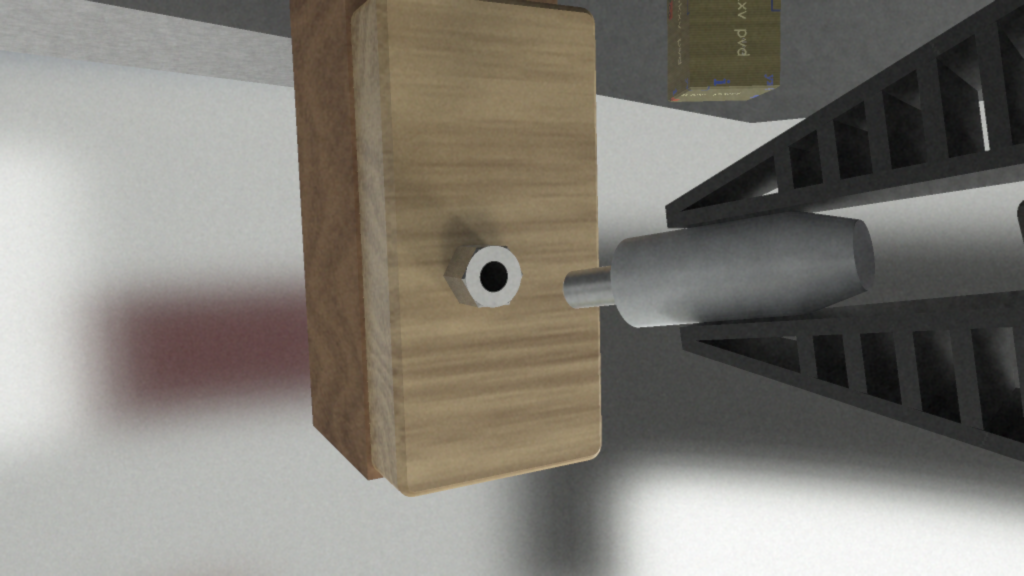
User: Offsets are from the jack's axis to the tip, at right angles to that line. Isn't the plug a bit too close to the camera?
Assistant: Yes

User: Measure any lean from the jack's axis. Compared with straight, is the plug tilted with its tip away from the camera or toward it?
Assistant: It's tilted with its tip toward the camera.

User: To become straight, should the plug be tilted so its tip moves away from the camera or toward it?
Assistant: It should be tilted so its tip moves away from the camera.

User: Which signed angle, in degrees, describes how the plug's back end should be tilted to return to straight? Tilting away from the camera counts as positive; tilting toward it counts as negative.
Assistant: -21°

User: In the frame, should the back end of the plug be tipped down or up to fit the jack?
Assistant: down
